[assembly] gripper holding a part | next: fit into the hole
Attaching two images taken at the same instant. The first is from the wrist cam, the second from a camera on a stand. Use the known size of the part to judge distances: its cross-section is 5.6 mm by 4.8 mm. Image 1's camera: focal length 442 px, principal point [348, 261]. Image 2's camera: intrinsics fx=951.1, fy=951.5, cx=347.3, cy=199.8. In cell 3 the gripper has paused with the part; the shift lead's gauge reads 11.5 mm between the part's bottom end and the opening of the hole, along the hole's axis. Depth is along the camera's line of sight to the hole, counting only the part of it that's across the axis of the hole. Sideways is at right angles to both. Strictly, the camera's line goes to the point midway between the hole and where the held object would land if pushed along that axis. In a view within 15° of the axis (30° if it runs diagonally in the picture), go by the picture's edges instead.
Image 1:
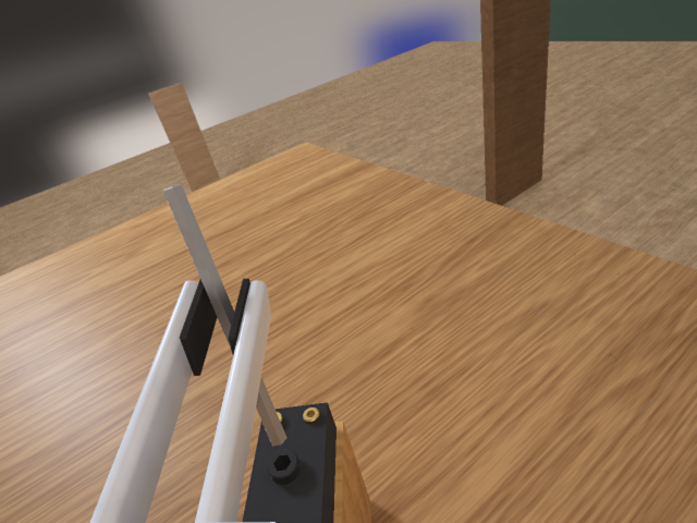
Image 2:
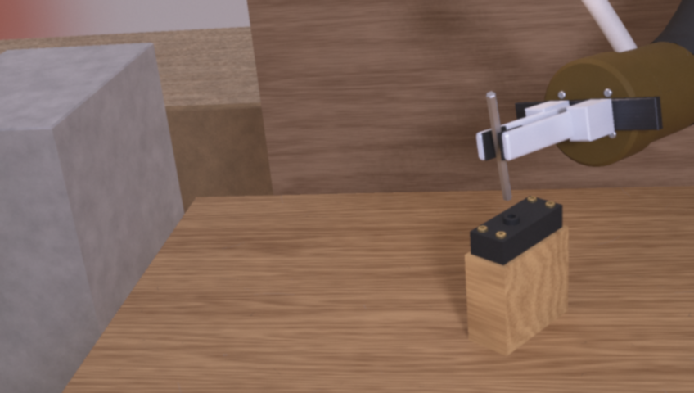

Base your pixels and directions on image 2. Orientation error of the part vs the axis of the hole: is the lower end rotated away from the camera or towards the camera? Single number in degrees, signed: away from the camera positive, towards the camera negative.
19.9

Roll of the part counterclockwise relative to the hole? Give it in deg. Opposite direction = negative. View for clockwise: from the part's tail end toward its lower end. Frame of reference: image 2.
0.0

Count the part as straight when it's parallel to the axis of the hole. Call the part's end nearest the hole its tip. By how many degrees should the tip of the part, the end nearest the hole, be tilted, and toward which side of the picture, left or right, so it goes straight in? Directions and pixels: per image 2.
5.5° to the left

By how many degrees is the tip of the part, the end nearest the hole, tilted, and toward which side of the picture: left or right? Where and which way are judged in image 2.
5.5° to the right

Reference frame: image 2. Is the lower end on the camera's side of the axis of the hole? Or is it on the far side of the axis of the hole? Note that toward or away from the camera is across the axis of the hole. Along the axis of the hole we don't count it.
far side
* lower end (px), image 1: [279, 440]
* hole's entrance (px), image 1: [282, 462]
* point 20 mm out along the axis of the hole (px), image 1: [263, 425]
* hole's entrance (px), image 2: [511, 216]
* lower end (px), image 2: [507, 198]
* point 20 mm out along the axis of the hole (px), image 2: [510, 186]
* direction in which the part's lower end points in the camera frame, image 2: [0.23, 0.70, 0.68]
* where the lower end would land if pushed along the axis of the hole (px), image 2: [508, 215]
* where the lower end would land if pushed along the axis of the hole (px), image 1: [289, 461]

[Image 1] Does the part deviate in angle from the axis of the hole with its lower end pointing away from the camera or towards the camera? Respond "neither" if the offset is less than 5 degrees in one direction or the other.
towards

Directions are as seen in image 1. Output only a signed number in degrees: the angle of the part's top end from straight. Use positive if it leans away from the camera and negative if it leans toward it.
20.4
